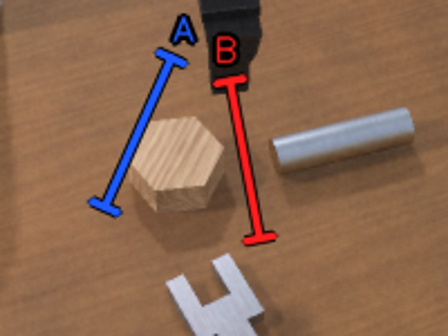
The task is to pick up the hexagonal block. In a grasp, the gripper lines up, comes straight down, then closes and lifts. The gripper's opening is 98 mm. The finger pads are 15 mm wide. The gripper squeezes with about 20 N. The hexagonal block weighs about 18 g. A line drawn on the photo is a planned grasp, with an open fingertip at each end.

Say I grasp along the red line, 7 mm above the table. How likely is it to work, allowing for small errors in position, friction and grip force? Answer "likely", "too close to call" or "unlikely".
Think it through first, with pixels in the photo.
Open fingertips: (229, 81) and (259, 238)
Way in: clear.
Between the pads: nothing. They close 3 mm to the side of it.
Answer: unlikely
